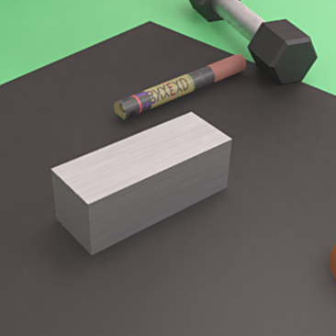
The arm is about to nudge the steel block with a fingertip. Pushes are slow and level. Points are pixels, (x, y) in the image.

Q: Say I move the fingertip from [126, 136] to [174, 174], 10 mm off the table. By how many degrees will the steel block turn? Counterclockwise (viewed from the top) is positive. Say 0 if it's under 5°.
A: -20
